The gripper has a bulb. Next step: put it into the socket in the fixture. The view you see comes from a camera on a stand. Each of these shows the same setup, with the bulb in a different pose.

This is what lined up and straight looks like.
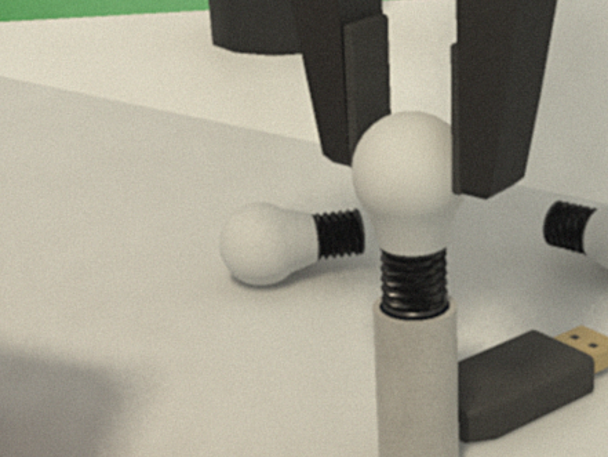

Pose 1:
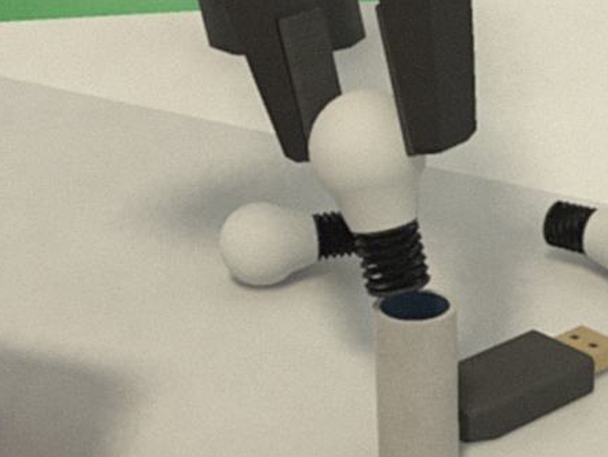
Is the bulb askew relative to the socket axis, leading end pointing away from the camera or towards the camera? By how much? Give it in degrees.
towards, 8.8°
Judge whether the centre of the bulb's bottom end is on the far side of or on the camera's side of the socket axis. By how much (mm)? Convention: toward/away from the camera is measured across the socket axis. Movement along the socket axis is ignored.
camera's side, 0.2 mm
